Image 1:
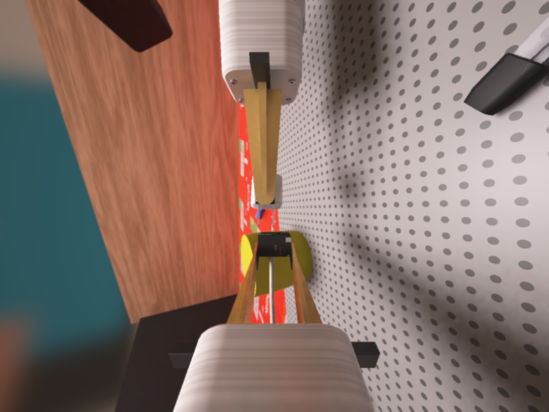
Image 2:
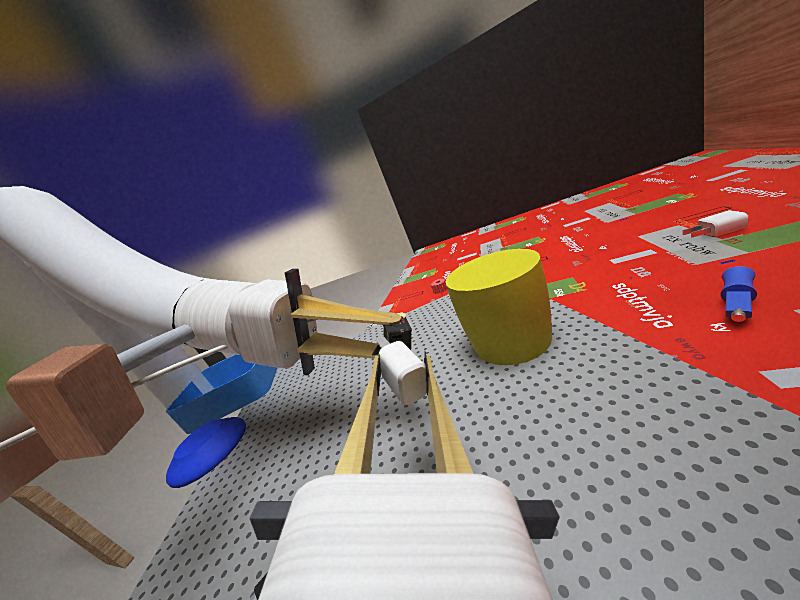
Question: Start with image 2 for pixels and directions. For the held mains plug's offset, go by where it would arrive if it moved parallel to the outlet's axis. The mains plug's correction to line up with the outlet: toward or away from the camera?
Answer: Away
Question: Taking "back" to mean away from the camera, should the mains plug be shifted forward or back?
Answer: back
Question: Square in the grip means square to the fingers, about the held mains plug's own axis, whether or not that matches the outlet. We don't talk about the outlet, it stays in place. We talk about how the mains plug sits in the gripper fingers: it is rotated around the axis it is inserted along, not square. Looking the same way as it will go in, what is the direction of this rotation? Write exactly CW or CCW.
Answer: CCW
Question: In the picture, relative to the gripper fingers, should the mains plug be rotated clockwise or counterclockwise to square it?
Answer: It should be rotated clockwise.
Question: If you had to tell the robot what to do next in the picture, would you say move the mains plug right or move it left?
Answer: I'd say move it right.
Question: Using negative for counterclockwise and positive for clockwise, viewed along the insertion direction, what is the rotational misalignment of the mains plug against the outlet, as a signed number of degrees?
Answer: -5.8°
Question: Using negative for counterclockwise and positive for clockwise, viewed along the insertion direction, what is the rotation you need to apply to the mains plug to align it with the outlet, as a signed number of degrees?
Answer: +5.8°
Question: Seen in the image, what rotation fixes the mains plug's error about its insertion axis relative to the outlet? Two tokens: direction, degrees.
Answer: clockwise 5.8
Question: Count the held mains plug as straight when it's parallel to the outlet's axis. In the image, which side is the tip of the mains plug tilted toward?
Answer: Left
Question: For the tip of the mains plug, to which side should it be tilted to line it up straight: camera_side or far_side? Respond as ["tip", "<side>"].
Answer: ["tip", "far_side"]
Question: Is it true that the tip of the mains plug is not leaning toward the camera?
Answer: No
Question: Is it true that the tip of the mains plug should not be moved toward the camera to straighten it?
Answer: Yes
